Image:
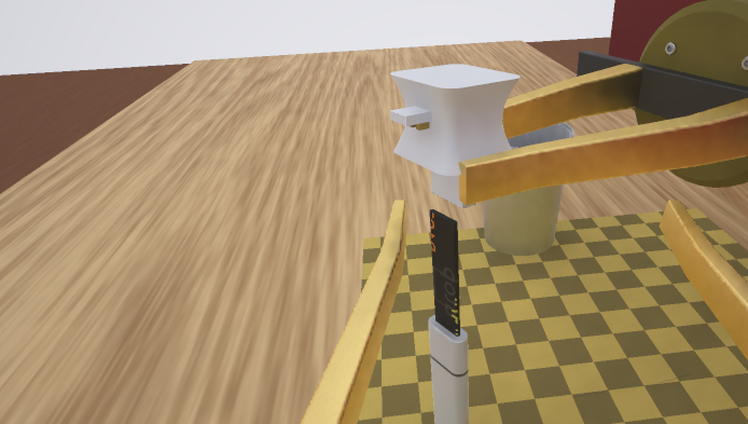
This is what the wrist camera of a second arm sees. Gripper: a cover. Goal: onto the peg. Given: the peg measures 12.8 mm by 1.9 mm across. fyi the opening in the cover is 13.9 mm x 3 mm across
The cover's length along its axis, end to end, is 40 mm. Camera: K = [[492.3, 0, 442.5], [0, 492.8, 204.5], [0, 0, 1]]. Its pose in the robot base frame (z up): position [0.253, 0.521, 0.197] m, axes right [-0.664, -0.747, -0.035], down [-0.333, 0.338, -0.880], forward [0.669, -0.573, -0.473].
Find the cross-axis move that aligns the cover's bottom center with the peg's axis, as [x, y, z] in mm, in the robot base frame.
[0.0, 4.7, 0.0]
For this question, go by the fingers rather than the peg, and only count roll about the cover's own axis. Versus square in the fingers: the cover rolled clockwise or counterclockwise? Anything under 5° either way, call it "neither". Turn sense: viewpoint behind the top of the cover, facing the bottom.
counterclockwise
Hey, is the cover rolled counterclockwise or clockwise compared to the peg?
clockwise
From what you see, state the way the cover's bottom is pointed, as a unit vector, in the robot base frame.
[-0.02, 0.06, -1.00]
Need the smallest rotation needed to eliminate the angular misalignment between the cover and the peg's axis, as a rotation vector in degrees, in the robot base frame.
[-4, -1, 0]
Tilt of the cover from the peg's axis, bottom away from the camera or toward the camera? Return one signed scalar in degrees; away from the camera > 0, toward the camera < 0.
-3
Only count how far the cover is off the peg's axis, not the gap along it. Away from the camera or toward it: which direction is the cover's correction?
Toward the camera.
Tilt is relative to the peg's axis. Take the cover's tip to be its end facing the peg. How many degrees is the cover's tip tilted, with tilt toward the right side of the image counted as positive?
-2°
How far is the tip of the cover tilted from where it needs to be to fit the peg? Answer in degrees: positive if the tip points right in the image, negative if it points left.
-2°
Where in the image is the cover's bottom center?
(453, 198)
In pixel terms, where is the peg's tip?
(443, 216)
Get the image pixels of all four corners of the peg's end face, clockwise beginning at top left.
(428, 210), (433, 208), (458, 222), (454, 224)
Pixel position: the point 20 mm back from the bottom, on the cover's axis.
(453, 139)
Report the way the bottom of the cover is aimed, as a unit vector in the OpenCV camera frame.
[0.00, 0.91, 0.42]
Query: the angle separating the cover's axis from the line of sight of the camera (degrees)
66
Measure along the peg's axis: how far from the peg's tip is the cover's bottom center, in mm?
4.8 mm
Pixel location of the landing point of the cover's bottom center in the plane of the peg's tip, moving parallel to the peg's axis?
(453, 211)
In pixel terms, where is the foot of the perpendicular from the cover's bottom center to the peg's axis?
(442, 203)
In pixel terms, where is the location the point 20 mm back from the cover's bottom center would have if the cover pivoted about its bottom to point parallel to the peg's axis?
(451, 140)
